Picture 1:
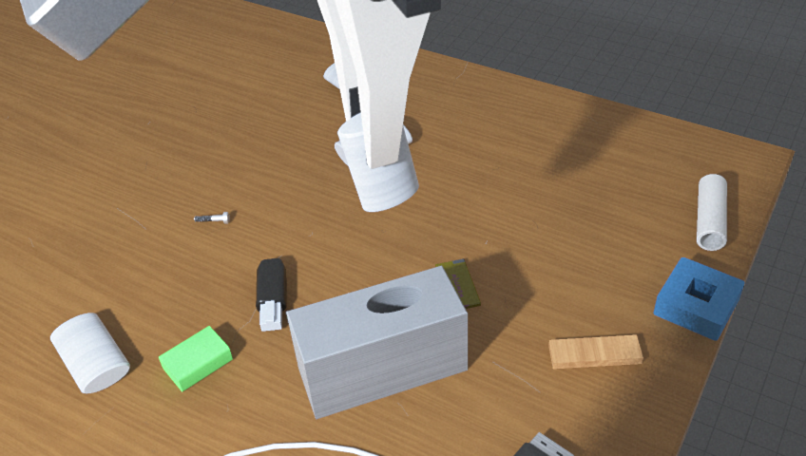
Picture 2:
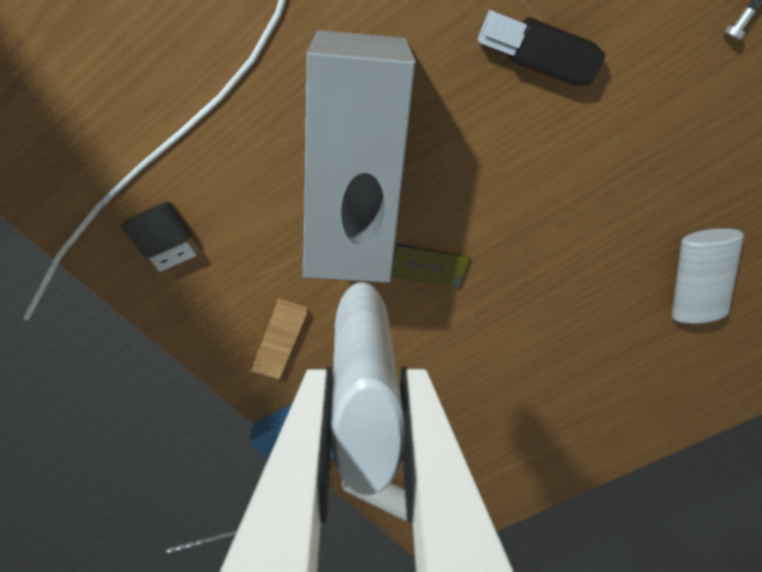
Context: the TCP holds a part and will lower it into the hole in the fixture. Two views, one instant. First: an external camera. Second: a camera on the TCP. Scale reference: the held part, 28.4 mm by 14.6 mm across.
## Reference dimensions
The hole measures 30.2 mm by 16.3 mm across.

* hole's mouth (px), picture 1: (394, 299)
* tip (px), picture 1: (391, 197)
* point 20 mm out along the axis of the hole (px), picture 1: (392, 273)
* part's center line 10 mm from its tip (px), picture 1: (386, 182)
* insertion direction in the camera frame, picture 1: [0.05, 0.71, 0.70]
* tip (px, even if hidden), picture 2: (361, 328)
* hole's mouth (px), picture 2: (362, 210)
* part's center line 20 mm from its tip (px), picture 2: (364, 367)
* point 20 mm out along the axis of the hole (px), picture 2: (362, 234)
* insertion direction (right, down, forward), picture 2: [-0.03, -0.53, 0.85]
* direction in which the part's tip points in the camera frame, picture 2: [-0.06, -0.39, 0.92]
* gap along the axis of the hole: 71 mm
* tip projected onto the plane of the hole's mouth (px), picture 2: (362, 216)
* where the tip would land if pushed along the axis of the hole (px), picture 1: (399, 297)
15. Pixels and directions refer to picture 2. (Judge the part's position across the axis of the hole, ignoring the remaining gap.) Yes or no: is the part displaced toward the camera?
No
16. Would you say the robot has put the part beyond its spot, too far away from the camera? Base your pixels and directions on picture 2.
Yes
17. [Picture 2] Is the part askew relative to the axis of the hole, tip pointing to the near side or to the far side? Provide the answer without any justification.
far side
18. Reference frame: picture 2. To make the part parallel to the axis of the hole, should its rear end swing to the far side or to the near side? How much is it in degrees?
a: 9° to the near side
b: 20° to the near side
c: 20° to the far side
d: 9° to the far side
d
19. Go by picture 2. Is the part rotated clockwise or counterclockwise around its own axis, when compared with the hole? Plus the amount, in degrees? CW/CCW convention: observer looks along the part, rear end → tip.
counterclockwise, 4°
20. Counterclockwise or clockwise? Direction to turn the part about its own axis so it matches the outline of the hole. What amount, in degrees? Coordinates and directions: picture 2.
clockwise, 4°
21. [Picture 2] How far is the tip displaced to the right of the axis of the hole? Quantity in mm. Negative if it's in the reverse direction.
0
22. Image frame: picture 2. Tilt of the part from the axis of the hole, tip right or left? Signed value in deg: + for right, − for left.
-2
